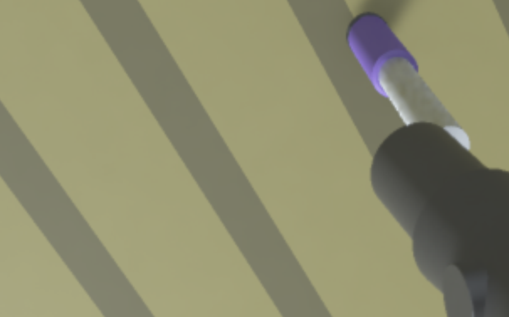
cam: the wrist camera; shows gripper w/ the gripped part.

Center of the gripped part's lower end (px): [413, 166]
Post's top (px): [448, 147]
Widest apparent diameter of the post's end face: 45 px
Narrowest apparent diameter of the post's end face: 40 px
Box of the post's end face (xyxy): [426, 126, 469, 169]
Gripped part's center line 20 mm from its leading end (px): [469, 225]
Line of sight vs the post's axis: 21°
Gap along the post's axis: 6.2 mm
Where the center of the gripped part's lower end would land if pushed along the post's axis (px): [406, 153]
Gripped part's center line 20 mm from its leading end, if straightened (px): [443, 216]
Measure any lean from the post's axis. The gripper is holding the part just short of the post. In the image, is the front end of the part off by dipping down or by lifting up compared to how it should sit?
up
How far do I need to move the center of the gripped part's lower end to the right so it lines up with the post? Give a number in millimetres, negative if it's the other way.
5.9
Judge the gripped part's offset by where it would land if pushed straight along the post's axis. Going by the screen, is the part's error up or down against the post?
The error is down on the screen.
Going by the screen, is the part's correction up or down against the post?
The correction is up on the screen.
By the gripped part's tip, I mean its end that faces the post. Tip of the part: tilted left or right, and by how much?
Left by 10°
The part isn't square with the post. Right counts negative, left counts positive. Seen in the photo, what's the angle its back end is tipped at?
-10°
